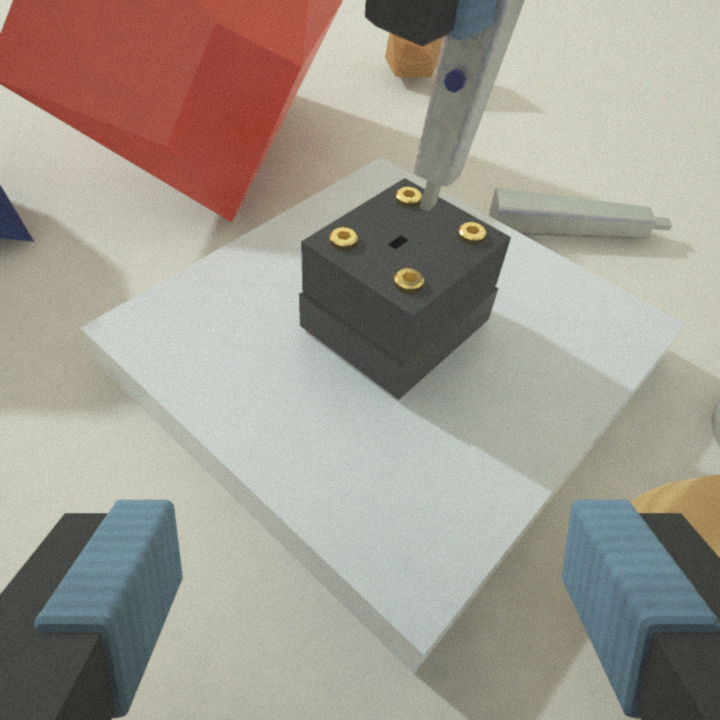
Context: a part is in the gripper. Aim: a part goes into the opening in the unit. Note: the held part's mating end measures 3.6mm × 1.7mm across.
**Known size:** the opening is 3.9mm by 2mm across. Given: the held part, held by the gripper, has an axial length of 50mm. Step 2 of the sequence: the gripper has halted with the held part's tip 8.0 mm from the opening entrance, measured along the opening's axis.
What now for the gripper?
Tilt the part's top 7° left and 10° to the near side, pivoting on its tip. Roll it 13° clockwise, as seen from its top. Move the part 0.4 cm left and 0.1 cm to the near side. Then push it straight in.
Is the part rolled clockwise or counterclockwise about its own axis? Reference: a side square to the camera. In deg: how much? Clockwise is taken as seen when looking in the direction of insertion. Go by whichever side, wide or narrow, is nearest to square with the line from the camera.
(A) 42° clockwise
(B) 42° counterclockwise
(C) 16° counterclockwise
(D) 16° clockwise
D
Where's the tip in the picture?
(427, 206)
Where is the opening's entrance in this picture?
(398, 242)
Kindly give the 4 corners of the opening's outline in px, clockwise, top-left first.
(387, 244), (400, 235), (409, 240), (395, 249)
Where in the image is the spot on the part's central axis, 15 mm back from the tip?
(452, 121)
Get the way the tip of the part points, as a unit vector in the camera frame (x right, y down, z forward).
[-0.19, 0.73, 0.65]
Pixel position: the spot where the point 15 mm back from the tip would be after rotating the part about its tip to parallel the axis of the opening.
(441, 126)
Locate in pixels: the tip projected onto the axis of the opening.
(403, 206)
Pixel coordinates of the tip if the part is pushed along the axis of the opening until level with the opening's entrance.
(421, 242)
